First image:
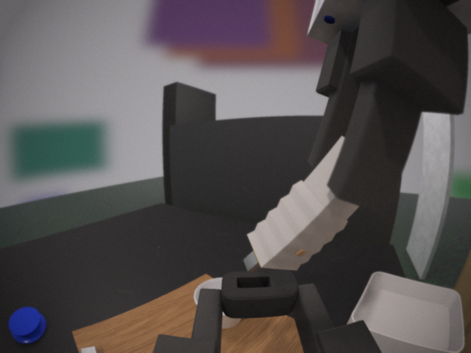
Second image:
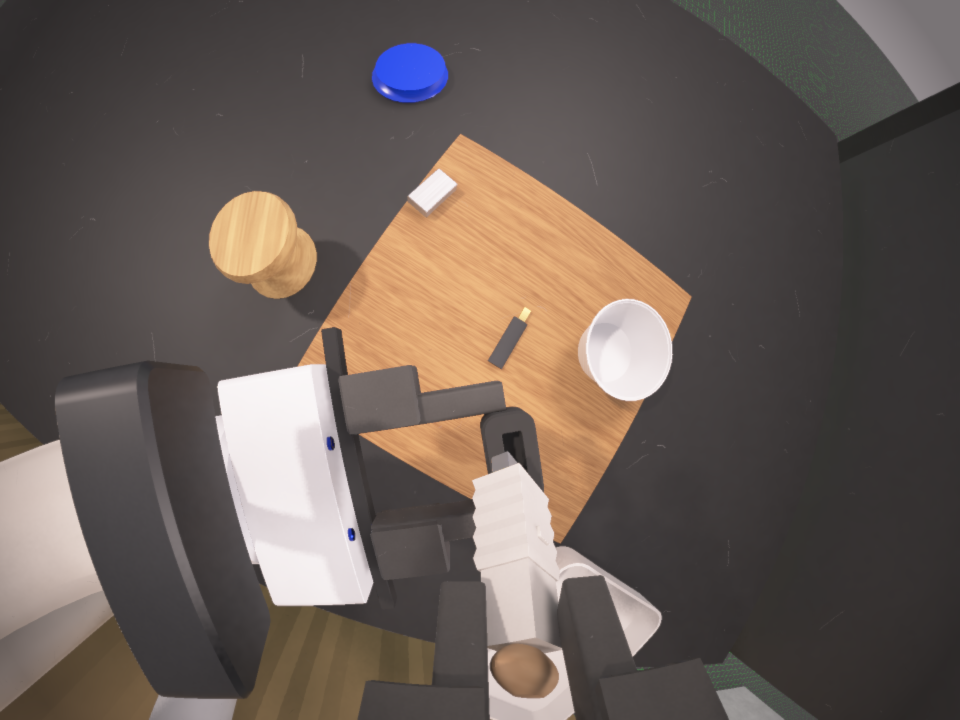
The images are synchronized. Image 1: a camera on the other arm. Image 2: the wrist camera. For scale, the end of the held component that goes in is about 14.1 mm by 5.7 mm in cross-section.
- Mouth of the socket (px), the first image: [253, 282]
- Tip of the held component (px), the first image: [257, 267]
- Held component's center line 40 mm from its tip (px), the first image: [329, 198]
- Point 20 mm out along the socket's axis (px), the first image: [256, 248]
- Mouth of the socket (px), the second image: [514, 453]
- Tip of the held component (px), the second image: [509, 465]
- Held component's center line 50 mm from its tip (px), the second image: [523, 617]
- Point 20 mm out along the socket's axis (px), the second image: [523, 467]
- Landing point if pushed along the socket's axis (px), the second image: [505, 457]
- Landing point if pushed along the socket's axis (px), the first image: [255, 287]
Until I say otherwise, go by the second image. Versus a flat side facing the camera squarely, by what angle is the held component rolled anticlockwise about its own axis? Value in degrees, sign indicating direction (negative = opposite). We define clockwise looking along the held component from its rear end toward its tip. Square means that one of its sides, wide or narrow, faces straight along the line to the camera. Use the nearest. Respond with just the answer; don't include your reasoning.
+23
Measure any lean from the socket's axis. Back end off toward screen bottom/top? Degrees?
Toward screen bottom, 37°
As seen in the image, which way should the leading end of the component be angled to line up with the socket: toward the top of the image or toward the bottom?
bottom
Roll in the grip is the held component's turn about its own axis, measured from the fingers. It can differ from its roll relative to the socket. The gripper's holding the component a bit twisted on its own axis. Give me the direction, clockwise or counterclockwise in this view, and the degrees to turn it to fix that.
Clockwise, 30°
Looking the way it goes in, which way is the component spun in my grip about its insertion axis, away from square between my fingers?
Counterclockwise
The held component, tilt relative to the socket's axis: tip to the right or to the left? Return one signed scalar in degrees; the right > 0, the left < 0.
+1
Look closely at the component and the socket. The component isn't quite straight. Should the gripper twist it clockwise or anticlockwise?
clockwise
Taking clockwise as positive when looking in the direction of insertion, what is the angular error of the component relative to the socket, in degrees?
-22°
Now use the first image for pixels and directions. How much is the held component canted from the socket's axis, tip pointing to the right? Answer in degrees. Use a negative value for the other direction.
-37
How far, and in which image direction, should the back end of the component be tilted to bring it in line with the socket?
37° to the left
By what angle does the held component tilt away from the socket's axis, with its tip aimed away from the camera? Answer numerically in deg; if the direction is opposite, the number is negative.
+2
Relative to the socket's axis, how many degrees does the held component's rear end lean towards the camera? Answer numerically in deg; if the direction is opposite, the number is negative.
+2
